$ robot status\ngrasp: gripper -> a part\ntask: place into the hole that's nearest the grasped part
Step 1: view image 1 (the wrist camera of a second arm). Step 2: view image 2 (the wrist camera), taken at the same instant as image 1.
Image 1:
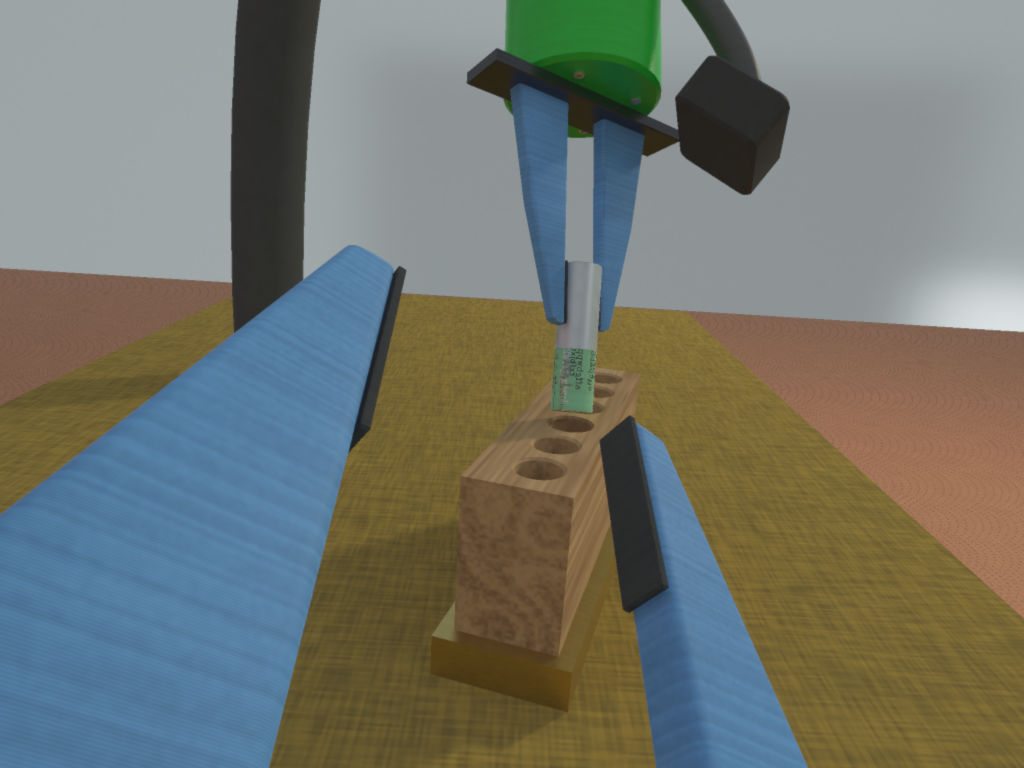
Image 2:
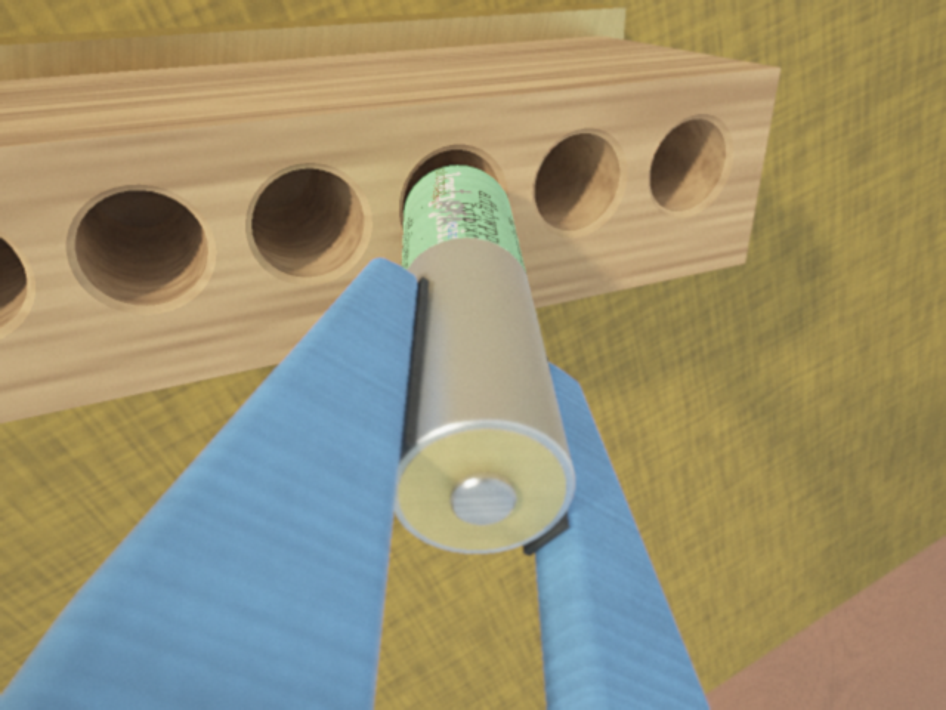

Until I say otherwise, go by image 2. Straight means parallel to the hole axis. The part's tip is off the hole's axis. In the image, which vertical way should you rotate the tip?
Down

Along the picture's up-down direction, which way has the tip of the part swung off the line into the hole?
Upward

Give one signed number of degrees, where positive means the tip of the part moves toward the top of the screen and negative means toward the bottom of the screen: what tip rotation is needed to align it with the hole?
-6

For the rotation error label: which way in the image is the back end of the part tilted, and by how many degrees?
Left, 20°

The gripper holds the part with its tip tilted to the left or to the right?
The tip is tilted to the right.

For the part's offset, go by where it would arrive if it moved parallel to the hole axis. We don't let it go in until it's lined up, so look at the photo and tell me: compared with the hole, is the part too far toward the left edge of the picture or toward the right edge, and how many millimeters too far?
Toward the left edge, 2 mm
